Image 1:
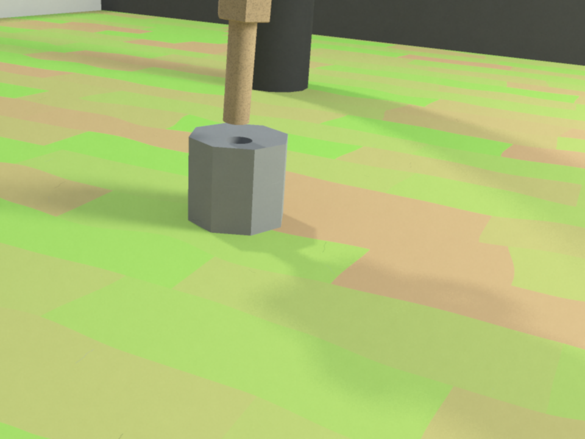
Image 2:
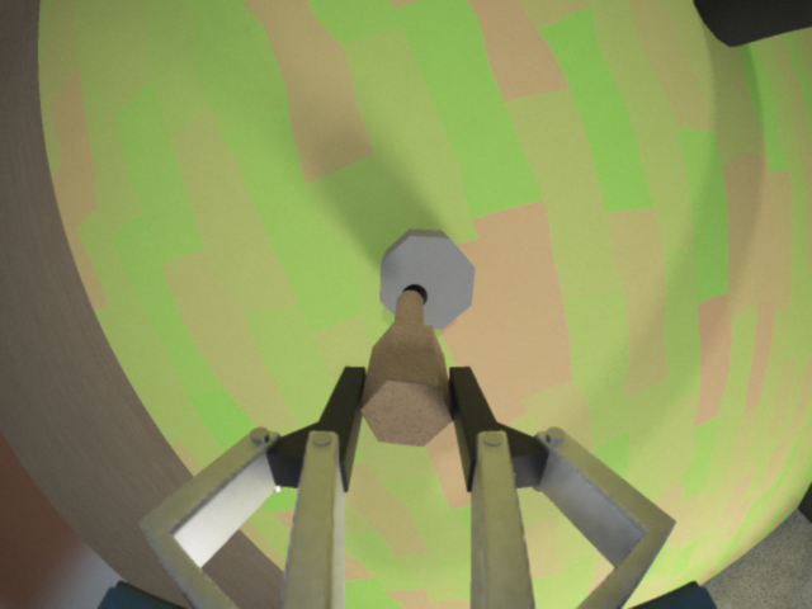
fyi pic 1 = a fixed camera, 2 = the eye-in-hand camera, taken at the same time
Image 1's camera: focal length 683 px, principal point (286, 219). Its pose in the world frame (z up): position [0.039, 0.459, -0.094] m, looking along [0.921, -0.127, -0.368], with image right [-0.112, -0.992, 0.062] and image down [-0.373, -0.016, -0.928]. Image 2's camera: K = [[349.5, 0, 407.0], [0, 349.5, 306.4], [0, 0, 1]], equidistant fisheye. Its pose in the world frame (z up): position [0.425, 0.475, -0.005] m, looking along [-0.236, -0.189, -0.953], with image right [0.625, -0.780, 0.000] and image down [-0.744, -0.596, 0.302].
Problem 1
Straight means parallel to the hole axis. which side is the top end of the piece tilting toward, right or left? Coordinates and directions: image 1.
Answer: right

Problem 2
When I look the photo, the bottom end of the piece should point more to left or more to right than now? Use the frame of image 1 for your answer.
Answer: right

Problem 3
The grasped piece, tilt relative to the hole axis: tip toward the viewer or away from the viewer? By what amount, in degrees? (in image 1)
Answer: Away, 4 degrees

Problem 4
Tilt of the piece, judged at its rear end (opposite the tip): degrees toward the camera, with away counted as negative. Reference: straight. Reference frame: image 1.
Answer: 4°

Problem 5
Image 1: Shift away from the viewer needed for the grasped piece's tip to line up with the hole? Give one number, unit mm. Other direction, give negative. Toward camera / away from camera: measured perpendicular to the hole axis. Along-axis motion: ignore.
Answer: 1.9

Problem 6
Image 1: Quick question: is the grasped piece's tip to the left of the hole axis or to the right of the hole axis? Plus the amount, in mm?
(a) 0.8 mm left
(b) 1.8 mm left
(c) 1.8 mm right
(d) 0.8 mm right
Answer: b

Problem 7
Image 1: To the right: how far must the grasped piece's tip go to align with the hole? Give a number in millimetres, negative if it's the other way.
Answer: 1.8
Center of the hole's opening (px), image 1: (238, 140)
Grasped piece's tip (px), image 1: (236, 120)
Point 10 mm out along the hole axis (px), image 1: (239, 121)
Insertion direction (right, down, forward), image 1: [-0.06, 0.93, 0.37]
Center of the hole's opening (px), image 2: (414, 296)
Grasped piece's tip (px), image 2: (409, 302)
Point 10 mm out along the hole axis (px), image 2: (414, 302)
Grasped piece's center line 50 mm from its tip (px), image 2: (408, 349)
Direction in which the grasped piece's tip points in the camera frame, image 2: [0.02, -0.37, 0.93]
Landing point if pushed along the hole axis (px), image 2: (409, 297)
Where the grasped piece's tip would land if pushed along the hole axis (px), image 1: (235, 141)
